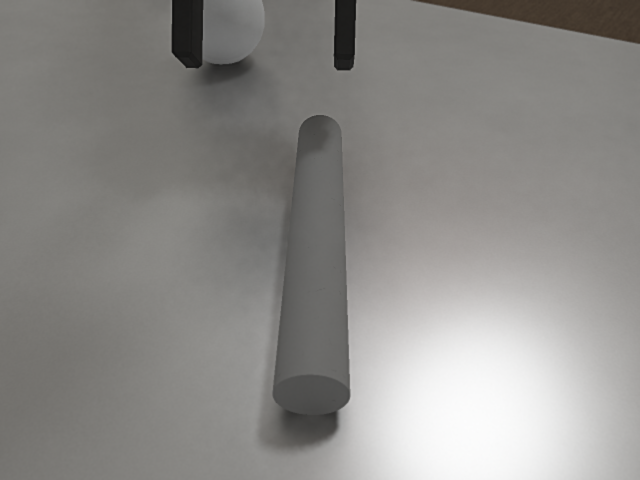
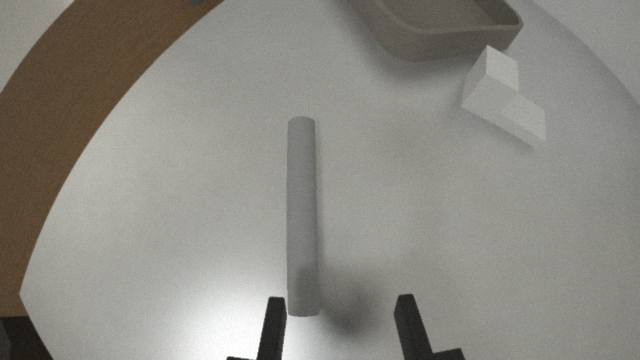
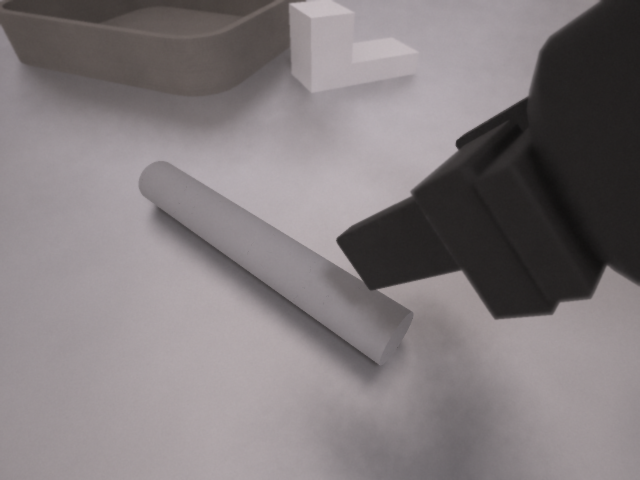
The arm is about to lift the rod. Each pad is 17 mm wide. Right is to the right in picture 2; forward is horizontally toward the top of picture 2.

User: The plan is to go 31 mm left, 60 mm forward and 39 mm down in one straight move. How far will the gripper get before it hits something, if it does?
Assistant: All the way
